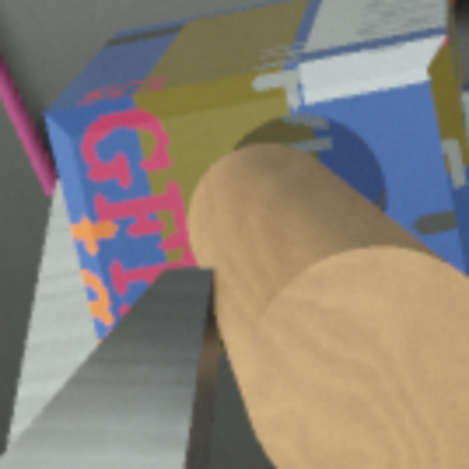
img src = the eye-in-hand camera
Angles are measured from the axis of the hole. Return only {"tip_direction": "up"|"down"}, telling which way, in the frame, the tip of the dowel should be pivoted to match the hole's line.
{"tip_direction": "up"}
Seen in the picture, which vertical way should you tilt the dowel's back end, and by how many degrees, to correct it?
Down, 7°
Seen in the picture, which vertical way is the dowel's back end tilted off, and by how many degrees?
Up, 7°
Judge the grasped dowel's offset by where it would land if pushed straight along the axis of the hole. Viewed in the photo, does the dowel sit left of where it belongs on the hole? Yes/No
Yes
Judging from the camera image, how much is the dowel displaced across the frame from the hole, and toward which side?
2 mm toward the left
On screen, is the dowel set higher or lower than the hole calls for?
higher
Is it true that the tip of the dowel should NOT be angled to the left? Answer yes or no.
yes
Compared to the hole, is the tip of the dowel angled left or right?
Left.
